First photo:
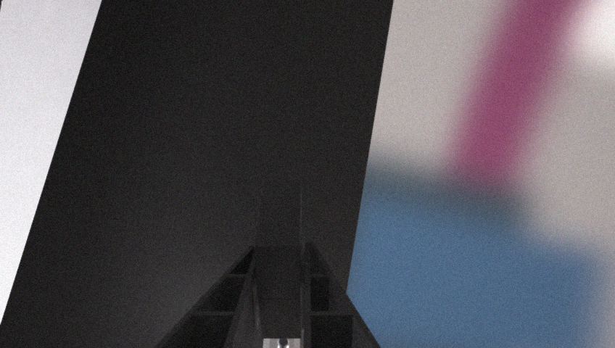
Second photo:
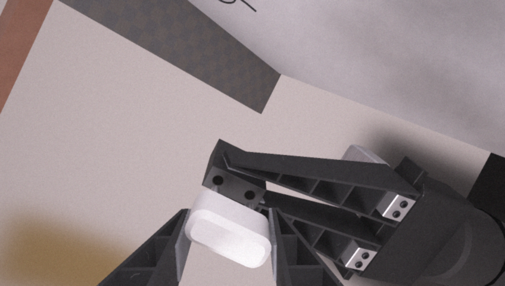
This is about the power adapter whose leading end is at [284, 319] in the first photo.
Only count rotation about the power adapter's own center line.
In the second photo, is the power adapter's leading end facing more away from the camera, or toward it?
Away
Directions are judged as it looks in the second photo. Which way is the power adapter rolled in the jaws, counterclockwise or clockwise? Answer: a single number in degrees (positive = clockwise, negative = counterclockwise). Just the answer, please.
+28
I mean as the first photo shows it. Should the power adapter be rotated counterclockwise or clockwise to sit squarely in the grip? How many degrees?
Clockwise, 28°
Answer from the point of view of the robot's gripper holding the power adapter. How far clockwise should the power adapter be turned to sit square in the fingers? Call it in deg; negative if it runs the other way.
-28
